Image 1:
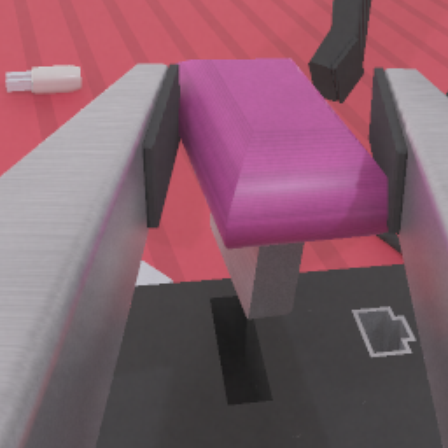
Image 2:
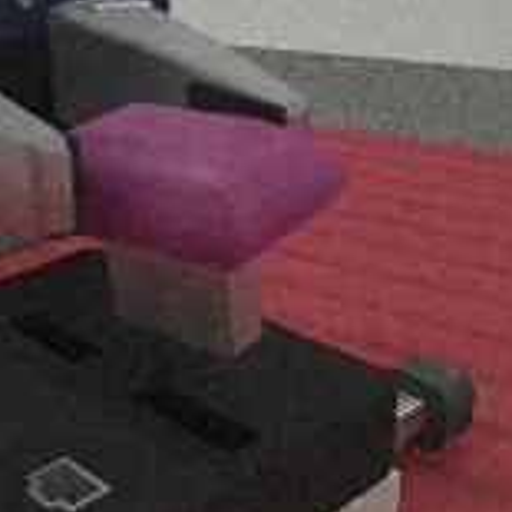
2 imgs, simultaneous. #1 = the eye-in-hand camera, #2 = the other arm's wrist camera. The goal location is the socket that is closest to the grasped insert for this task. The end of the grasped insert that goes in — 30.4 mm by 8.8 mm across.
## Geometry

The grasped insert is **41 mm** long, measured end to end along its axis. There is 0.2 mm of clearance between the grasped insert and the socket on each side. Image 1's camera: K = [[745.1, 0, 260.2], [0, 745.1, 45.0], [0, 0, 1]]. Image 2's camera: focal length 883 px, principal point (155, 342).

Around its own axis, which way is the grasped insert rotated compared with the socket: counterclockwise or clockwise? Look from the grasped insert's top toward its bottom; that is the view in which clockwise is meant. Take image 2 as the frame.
Counterclockwise
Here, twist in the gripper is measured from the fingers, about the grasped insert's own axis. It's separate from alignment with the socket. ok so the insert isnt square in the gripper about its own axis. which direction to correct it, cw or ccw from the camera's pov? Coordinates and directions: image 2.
cw
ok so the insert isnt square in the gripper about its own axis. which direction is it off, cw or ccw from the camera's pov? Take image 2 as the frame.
ccw
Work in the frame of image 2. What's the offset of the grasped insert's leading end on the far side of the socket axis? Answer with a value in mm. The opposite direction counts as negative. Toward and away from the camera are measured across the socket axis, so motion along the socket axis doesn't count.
-0.6
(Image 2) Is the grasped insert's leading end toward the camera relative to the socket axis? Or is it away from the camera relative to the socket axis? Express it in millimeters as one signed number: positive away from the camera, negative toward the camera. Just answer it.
-0.6
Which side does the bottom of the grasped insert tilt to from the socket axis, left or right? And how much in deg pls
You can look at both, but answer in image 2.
4 deg right
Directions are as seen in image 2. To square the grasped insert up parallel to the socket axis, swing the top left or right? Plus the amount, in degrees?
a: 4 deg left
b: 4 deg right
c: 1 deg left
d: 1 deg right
b
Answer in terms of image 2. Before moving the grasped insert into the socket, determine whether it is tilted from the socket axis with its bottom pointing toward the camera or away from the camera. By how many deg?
3 deg away
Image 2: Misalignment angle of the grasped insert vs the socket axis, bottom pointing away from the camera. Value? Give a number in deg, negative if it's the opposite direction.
3
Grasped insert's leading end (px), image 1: (246, 267)
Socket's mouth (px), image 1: (238, 345)
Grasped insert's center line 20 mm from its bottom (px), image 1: (258, 186)
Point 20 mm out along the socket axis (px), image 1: (242, 271)
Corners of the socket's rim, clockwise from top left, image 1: (209, 298), (248, 294), (272, 400), (227, 405)
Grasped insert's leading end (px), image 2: (186, 328)
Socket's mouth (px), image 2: (193, 415)
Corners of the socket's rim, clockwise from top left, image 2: (129, 396), (161, 380), (262, 436), (230, 455)
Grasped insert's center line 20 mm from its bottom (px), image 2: (176, 235)
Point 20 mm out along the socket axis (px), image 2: (190, 330)
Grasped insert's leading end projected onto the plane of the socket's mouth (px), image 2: (190, 417)
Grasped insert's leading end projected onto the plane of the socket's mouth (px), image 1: (242, 344)
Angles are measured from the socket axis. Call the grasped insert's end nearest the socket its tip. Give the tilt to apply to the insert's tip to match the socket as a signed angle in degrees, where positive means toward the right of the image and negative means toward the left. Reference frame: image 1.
+4°
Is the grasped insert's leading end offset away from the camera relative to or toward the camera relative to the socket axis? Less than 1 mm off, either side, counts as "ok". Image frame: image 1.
ok
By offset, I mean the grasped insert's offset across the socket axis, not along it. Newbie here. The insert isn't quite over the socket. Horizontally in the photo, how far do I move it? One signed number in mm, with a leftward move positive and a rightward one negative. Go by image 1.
+0.9 mm
